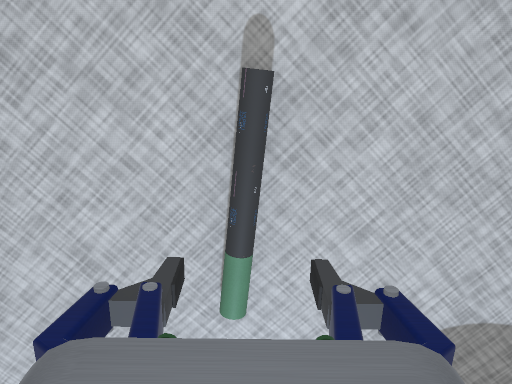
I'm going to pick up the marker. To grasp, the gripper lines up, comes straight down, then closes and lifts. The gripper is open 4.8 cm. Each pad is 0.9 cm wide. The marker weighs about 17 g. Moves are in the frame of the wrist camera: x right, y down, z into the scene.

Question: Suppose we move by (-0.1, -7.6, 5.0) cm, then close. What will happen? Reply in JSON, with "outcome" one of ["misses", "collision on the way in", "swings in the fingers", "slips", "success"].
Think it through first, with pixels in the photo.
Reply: Open fingertips: (200, 100) and (294, 102)
Their height above the table: 0.6 cm
Way in: clear.
The fingers overlap it by 1.0 cm from their tips.
Width at the pads: 1.6 cm
Once gripped, the pads press on it head-on.
Weight: about 17 g
Center of mass: (244, 202), 5.4 cm horizontally from the middle of where it's gripped
The pads can hold that.
Answer: {"outcome": "success"}
